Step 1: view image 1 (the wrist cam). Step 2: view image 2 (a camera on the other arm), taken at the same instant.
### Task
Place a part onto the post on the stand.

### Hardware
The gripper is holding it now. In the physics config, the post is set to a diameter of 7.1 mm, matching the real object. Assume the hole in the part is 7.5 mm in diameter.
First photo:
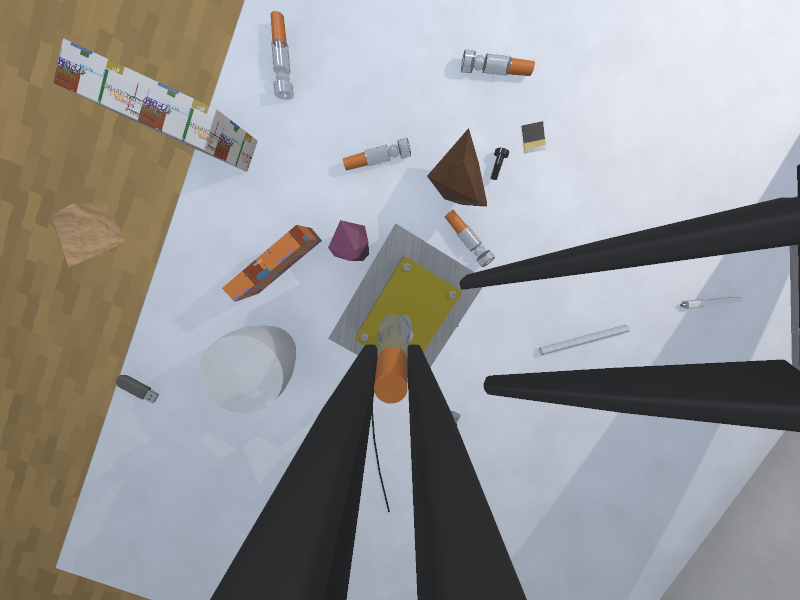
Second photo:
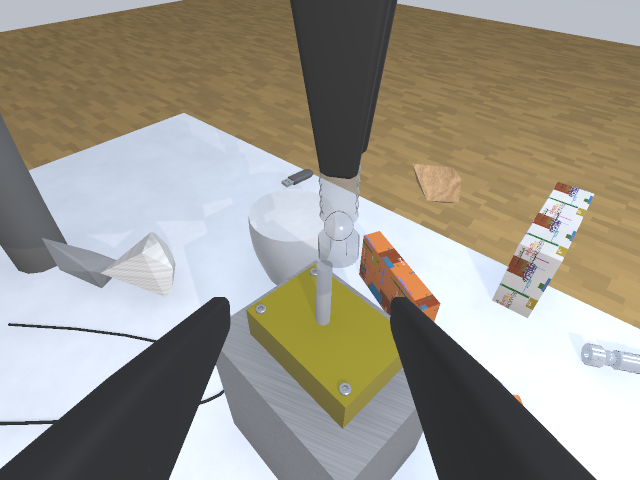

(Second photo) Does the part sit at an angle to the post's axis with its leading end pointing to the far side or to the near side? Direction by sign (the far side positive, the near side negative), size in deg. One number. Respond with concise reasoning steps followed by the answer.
Leading end at (338, 254)
30 mm back along its center line: (339, 199)
If it were straight, that would be at (341, 200)
The difference has a component of 1.2 px to the far side
At about 1.47 px/mm, that's 1.2 / 1.47 = 0.8 mm
Its back end leans asin(0.8 / 30) = 2° that way, so its leading end points to the near side
So: -2

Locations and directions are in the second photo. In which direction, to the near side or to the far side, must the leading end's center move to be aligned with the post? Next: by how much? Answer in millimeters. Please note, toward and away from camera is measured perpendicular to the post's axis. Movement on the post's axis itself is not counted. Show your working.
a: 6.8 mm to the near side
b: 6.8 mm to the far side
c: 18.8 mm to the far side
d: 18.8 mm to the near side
The second photo: leading end at (338, 254), post at (324, 265)
The first photo: leading end at (394, 328), post at (407, 335)
Let g be the gap along the axis, d the offset away from the second photo's camera, and s the offset to the right in the second photo
s ≈ 5.9 mm
In the second photo it looks 5.2 mm out along the axis: 0.7 g + 0.71 d - 0.02 s = 5.2
In the first photo it looks -7.2 mm across the axis (right is positive): -1.0 d - 0.06 s = -7.2
Solving: g = 0.7 mm, d = 6.8 mm
So: a

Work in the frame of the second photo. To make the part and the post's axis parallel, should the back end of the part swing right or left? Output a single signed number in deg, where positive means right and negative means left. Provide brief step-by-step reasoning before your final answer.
Leading end at (338, 254)
30 mm back along its center line: (339, 199)
If it were straight, that would be at (341, 200)
The difference has a component of 2.8 px left
At about 2.5 px/mm, that's 2.8 / 2.5 = 1.1 mm
Its back end leans asin(1.1 / 30) = 2° that way, so its leading end points right
So: 2

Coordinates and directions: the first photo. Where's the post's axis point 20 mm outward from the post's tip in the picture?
(409, 346)

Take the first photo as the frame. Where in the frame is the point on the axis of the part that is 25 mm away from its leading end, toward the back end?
(393, 343)

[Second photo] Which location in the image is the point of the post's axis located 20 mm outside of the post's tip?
(325, 230)

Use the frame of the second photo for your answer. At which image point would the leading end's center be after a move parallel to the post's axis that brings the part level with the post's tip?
(338, 255)

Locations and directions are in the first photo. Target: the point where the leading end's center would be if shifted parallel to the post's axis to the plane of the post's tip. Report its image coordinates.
(394, 328)
